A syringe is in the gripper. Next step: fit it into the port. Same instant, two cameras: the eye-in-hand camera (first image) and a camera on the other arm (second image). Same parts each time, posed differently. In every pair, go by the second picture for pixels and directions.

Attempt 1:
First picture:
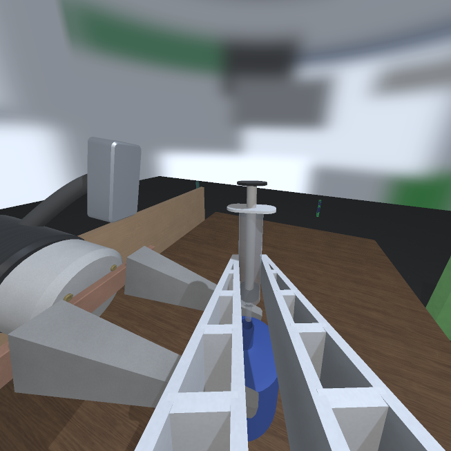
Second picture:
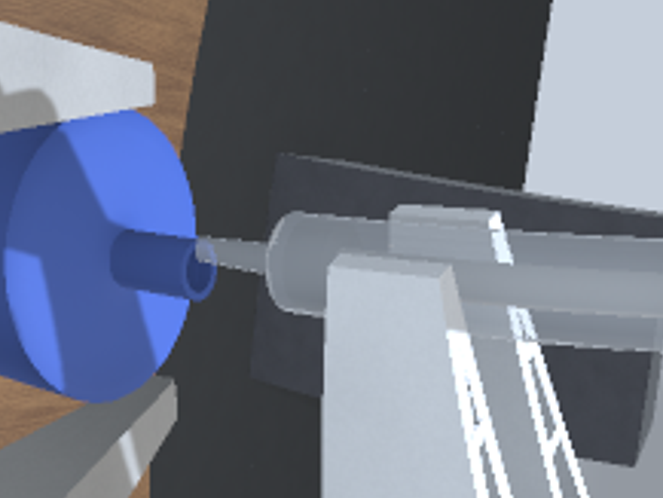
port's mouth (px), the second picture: [199, 270]

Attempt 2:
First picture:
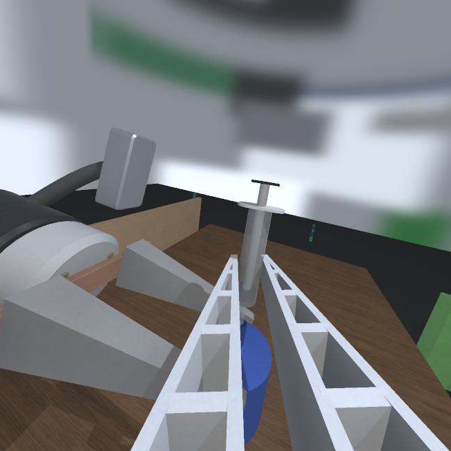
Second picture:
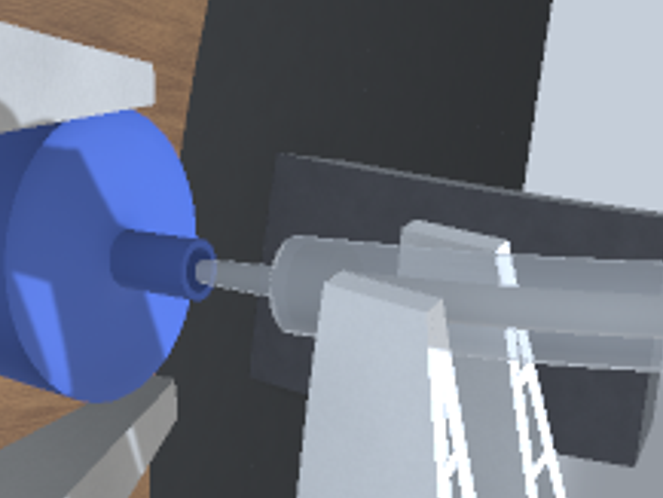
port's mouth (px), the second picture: [199, 270]

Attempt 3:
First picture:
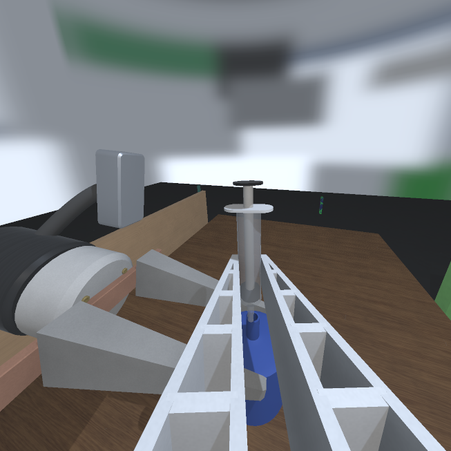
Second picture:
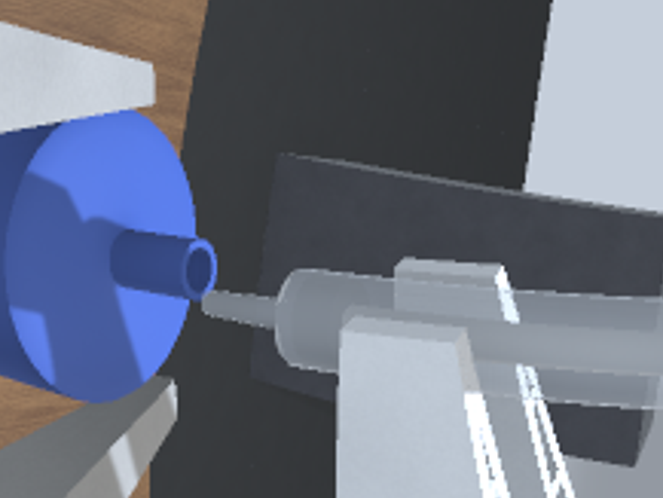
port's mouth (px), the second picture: [199, 270]
